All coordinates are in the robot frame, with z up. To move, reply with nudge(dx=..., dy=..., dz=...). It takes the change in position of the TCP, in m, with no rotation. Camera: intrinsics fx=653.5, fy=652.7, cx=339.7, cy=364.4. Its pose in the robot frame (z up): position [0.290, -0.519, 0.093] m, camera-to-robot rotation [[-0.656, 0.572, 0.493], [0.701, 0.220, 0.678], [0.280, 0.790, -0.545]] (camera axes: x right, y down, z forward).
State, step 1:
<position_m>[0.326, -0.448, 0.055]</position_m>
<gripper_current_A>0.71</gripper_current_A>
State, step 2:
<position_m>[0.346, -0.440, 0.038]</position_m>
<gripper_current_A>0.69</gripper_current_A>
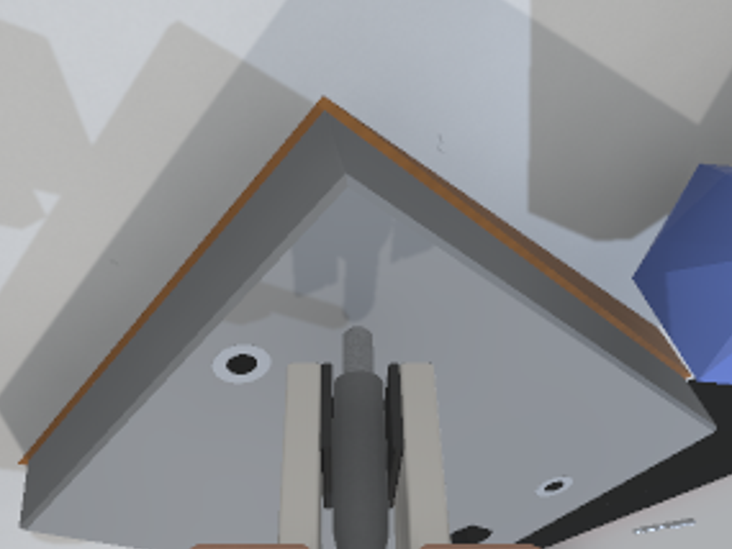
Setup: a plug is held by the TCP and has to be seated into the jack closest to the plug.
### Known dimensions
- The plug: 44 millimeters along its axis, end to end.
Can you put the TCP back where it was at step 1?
nudge(dx=-0.020, dy=-0.008, dz=0.017)
